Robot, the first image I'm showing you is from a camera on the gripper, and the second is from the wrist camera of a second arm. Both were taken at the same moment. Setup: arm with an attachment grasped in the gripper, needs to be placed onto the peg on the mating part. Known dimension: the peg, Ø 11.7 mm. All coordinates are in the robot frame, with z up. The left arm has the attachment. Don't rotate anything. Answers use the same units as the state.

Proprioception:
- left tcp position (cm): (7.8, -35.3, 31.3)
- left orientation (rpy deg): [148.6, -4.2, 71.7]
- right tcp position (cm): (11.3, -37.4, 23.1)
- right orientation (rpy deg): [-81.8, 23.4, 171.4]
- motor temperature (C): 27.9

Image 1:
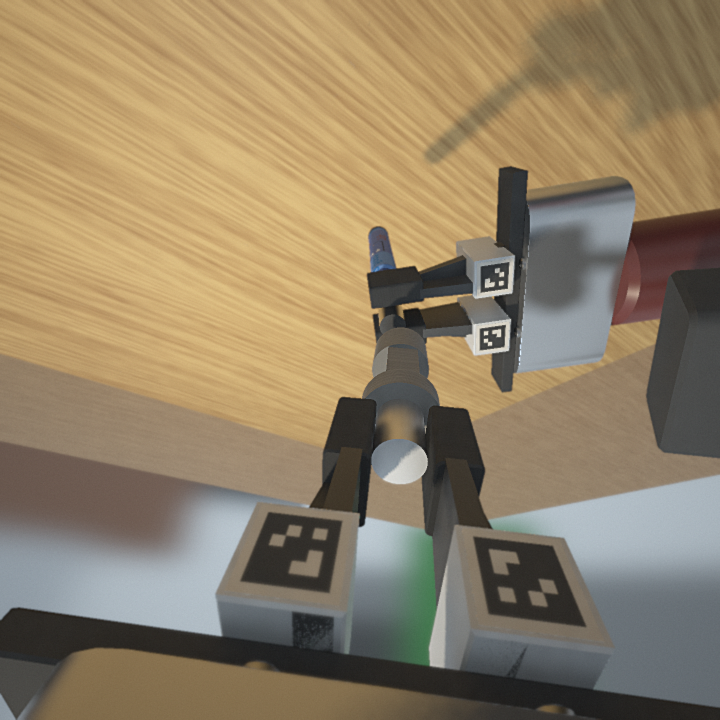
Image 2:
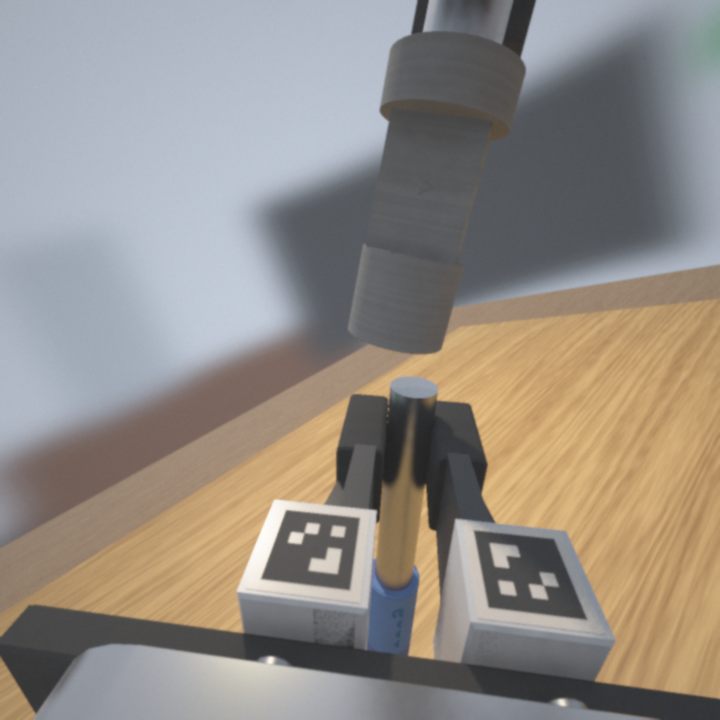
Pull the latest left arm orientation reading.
[148.6, -4.2, 71.7]
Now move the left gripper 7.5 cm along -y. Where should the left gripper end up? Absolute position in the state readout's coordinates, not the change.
(7.8, -42.8, 31.3)
